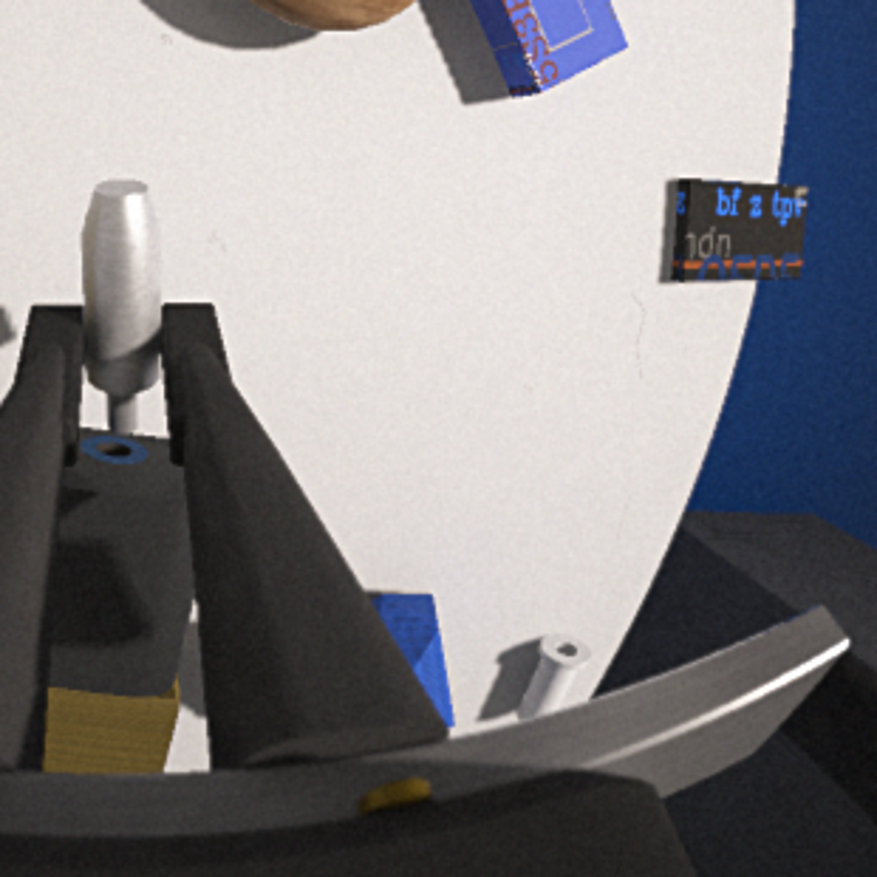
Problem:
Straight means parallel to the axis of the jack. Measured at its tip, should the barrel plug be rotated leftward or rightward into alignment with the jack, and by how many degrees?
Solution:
Leftward, 7.1°
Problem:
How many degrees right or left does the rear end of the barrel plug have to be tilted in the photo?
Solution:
7.1° right.
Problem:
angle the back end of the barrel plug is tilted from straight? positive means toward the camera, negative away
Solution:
+17.2°
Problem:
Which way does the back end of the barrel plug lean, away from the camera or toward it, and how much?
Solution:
Toward the camera, 17.2 degrees.
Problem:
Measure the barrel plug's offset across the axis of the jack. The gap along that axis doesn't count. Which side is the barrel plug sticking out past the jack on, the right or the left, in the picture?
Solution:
right
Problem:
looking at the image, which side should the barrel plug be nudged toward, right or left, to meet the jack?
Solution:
left
